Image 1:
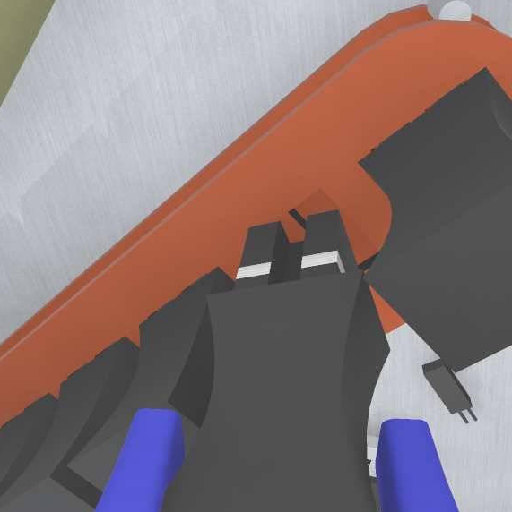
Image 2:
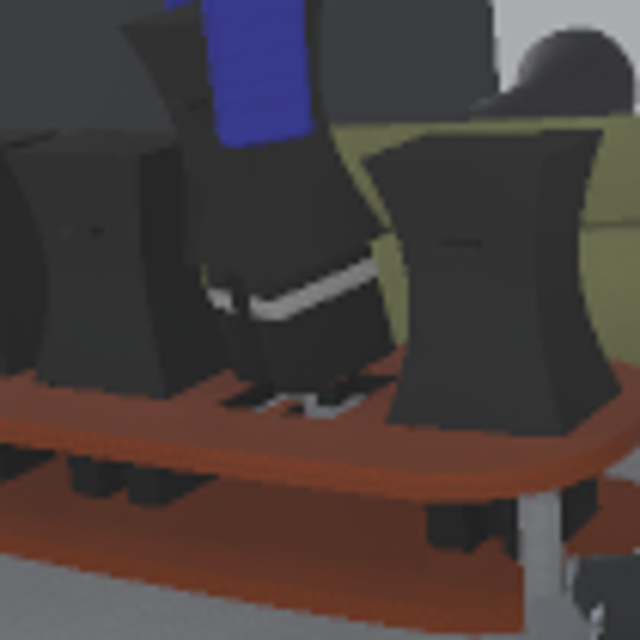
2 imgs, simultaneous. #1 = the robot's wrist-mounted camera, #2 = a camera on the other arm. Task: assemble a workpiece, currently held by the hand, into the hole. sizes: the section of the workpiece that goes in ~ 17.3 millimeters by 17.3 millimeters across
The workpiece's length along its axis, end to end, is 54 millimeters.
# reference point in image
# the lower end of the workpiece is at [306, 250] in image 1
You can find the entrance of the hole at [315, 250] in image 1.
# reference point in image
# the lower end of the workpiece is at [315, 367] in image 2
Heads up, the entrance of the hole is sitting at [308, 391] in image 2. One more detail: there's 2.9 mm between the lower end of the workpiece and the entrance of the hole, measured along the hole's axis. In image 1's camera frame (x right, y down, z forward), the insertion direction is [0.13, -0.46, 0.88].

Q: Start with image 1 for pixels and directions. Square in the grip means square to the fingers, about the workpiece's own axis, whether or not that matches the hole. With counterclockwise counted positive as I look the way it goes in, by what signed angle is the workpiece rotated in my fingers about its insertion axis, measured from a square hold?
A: 19.7°
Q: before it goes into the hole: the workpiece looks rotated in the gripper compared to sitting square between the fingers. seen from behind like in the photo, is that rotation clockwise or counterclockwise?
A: counterclockwise
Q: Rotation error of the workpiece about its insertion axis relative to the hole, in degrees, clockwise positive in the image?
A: +24.6
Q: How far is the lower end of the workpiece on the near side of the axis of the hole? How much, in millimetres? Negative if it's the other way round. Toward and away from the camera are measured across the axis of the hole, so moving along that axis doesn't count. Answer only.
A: 1.6
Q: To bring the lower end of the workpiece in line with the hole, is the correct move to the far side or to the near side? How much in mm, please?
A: 1.6 mm to the far side
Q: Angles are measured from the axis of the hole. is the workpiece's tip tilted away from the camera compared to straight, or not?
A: no
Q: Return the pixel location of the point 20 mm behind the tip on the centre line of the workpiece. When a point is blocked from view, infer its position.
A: [298, 332]
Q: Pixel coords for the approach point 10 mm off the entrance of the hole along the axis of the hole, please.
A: [312, 280]
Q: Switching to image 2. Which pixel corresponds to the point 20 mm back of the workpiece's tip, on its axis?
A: [279, 236]
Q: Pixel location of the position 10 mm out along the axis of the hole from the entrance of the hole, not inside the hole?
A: [301, 323]
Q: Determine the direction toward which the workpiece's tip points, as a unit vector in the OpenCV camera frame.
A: [0.25, 0.97, 0.06]
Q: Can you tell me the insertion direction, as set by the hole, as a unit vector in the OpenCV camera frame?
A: [0.10, 0.99, 0.02]
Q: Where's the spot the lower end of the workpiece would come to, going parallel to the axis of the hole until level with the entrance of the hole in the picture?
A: [317, 387]
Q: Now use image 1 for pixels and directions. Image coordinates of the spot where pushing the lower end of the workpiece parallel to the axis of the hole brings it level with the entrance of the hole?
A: [307, 242]
